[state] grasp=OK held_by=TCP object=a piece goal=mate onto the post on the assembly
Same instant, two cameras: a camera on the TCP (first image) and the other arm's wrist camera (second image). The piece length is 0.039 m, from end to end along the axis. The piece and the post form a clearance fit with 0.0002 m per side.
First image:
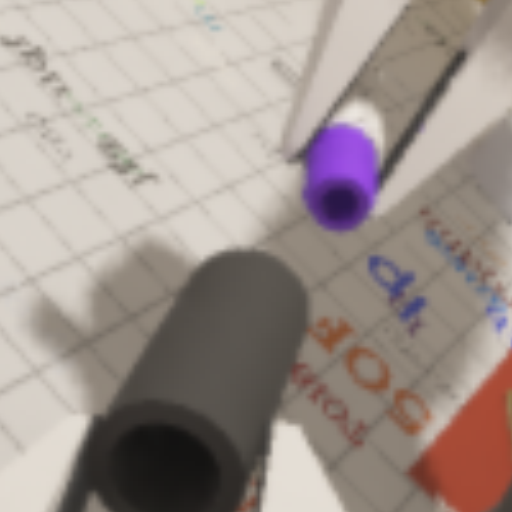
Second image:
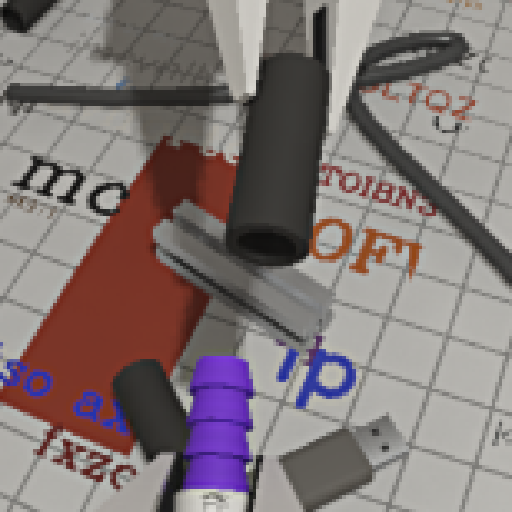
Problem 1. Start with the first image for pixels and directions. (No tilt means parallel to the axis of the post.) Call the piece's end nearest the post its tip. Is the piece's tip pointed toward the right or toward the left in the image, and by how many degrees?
Toward the right, 6°
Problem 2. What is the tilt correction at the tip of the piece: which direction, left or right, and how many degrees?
Left, 6°
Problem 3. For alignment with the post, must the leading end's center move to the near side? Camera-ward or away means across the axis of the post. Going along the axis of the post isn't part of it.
Yes
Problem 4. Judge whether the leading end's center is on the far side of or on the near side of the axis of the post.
Far side
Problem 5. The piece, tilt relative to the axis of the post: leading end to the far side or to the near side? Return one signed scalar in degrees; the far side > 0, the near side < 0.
-1
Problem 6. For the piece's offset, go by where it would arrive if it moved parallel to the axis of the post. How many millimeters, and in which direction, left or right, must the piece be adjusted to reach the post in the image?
10 mm, right
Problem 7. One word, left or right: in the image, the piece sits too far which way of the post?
left
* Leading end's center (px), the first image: (247, 307)
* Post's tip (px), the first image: (339, 204)
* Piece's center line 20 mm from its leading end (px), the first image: (209, 382)
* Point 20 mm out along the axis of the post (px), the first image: (336, 257)
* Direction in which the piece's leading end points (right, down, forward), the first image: [0.12, -0.22, 0.97]
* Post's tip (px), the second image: (223, 363)
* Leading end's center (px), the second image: (266, 246)
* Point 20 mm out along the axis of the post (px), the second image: (230, 245)
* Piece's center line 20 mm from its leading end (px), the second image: (281, 154)
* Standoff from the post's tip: 25 mm
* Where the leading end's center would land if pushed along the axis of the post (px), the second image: (260, 383)
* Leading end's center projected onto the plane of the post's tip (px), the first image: (262, 235)
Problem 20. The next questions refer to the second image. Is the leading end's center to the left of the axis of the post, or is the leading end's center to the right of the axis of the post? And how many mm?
6 mm right
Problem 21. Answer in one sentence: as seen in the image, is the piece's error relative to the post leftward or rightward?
Its error is rightward.
